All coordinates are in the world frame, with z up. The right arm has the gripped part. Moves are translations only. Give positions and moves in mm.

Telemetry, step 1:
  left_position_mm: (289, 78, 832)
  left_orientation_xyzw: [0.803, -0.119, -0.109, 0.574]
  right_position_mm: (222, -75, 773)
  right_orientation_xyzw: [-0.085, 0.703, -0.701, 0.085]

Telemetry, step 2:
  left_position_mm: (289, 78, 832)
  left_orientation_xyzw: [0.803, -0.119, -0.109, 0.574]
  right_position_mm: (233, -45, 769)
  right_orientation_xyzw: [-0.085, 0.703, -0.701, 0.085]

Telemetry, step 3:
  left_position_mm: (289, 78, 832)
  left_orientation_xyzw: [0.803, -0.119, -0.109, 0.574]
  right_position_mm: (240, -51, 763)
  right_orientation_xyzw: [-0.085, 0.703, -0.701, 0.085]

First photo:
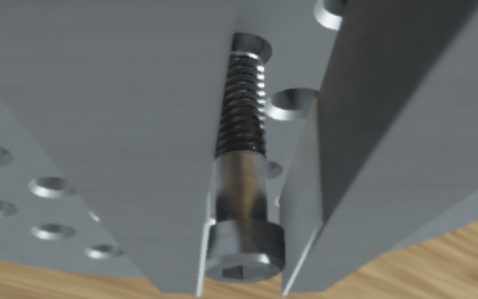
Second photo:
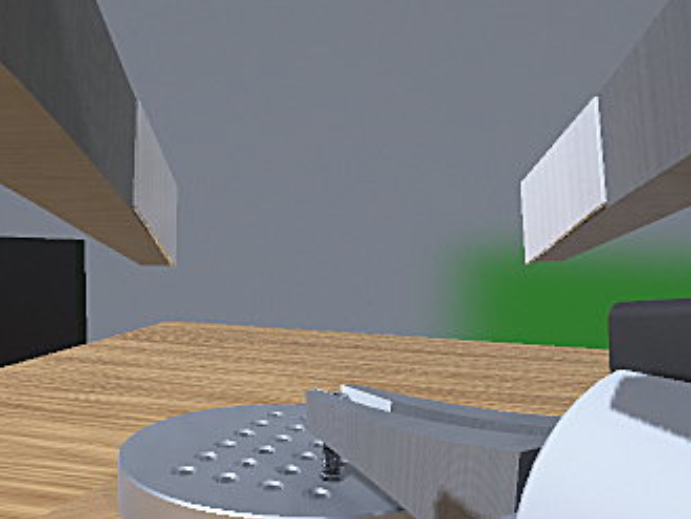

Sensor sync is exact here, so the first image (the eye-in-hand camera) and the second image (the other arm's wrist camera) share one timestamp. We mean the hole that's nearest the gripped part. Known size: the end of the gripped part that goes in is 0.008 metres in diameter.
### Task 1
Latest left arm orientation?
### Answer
[0.803, -0.119, -0.109, 0.574]
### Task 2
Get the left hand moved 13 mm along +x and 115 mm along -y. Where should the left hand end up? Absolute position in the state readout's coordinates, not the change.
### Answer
(302, -37, 832)
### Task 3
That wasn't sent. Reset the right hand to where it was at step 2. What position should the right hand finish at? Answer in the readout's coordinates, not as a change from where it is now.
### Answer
(233, -45, 769)
